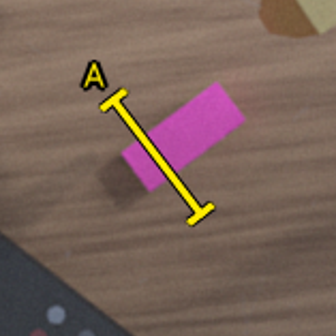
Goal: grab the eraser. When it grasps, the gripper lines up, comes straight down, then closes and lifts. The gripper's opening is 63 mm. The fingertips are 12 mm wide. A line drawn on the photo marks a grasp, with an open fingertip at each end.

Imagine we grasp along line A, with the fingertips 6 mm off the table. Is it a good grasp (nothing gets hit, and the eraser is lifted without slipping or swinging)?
Yes
